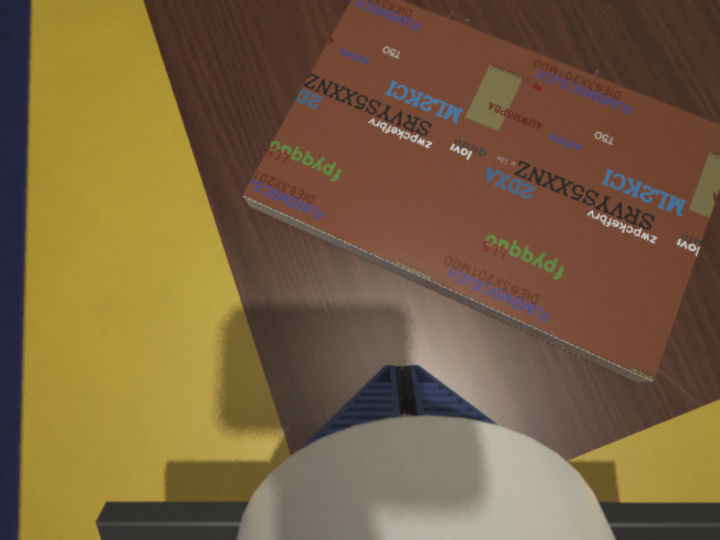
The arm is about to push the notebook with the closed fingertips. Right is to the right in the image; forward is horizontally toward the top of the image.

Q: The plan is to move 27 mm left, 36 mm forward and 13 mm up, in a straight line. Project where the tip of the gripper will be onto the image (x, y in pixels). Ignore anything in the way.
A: (312, 249)

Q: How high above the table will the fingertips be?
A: 18 mm

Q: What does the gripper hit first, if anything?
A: Nothing
